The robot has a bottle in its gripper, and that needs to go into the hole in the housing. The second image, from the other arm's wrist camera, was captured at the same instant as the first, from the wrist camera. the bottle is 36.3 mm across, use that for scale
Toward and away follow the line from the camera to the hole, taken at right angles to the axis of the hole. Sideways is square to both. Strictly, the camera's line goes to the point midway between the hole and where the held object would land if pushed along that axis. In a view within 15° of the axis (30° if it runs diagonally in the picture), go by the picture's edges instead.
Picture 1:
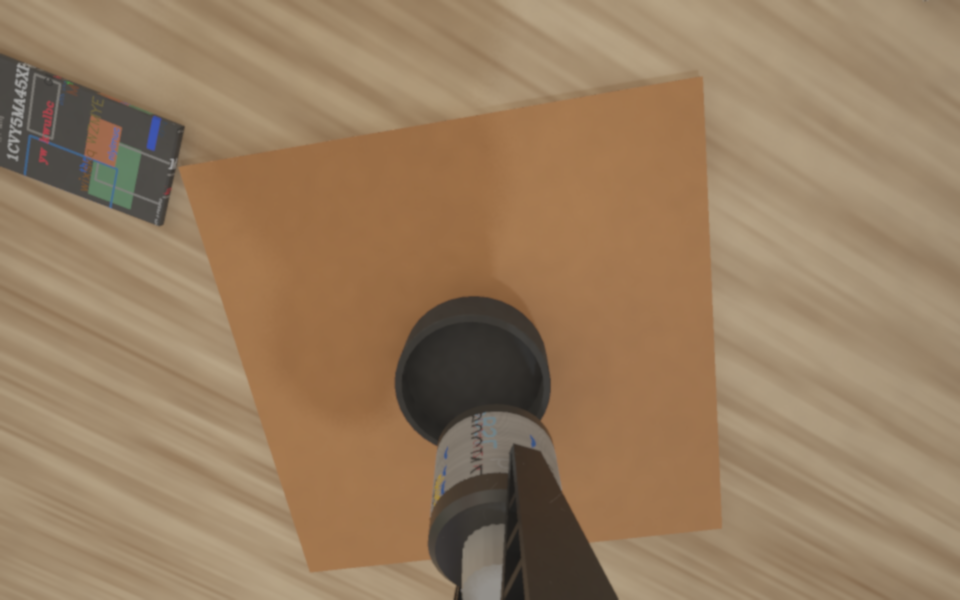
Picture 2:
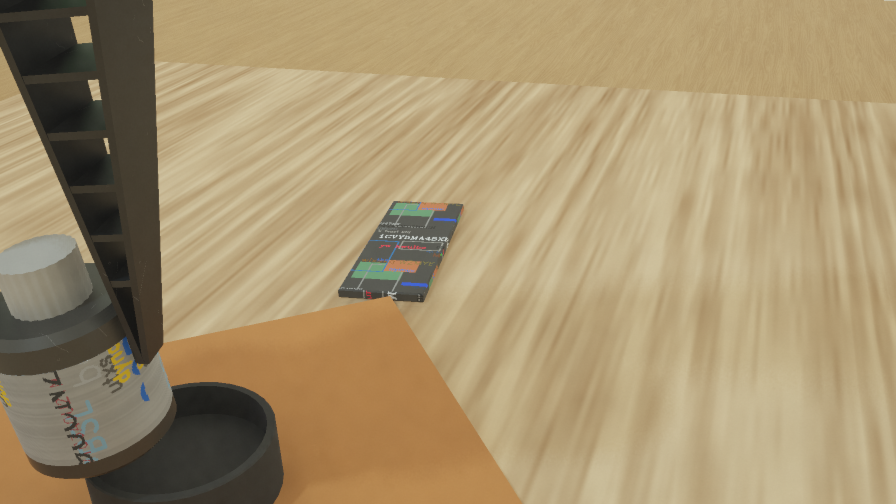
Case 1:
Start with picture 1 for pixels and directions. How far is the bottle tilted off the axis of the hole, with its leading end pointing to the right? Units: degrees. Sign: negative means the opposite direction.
-2
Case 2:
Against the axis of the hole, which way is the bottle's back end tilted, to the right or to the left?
Right
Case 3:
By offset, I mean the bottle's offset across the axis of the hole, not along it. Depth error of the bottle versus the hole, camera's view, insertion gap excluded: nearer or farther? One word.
farther
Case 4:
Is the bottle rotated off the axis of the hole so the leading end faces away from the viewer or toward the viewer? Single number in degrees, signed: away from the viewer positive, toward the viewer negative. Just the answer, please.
-5
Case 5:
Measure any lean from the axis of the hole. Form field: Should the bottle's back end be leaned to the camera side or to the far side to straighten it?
The back end should be leaned 5° to the camera side.
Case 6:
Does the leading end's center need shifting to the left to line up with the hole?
Yes
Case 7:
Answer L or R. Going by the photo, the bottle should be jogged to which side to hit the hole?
L
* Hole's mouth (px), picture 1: (472, 388)
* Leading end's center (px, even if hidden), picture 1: (495, 449)
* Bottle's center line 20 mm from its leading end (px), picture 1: (497, 494)
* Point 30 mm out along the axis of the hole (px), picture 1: (466, 440)
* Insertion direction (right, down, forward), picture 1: [0.04, -0.33, 0.94]
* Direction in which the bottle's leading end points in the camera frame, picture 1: [0.00, -0.41, 0.91]
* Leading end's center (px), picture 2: (105, 432)
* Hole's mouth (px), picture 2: (180, 435)
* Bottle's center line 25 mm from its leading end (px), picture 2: (73, 352)
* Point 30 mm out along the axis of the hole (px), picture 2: (160, 339)
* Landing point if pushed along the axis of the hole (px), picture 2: (113, 462)
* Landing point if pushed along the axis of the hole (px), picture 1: (495, 432)
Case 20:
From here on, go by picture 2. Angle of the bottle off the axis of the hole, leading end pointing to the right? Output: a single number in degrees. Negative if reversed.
5
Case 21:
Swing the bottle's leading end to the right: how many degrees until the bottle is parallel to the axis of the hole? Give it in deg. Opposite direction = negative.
-5
